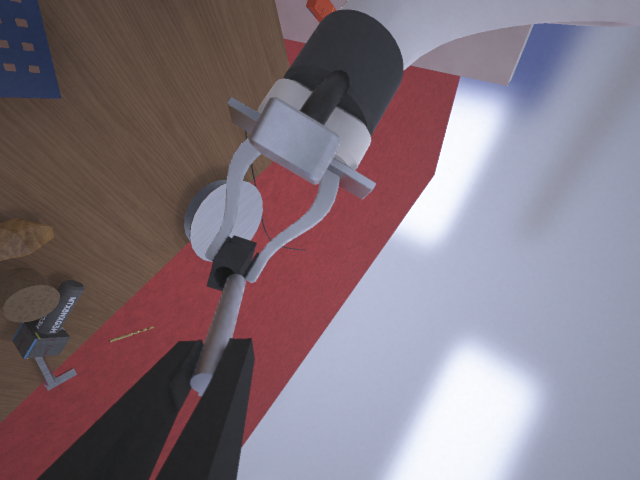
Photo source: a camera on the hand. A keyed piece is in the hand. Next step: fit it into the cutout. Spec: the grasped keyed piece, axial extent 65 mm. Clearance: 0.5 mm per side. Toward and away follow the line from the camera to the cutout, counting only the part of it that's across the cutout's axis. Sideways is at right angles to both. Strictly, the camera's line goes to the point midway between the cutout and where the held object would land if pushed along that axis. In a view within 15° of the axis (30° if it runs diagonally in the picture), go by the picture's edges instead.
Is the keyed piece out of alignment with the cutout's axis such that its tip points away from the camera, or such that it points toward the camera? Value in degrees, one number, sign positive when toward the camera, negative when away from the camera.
3

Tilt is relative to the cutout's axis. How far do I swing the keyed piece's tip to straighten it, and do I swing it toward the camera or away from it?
3°, away from the camera

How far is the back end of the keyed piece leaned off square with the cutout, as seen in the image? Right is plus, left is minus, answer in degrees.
8°

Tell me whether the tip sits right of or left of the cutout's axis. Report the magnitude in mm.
7.1 mm right

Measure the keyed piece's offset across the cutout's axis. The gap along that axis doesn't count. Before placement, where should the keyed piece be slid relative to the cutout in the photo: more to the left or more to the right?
It should be slid more to the left.
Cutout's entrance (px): (224, 276)
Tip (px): (236, 281)
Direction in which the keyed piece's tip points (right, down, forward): [-0.09, -0.43, 0.90]
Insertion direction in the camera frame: [0.00, -0.31, 0.95]
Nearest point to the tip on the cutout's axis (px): (223, 277)
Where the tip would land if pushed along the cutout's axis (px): (236, 280)
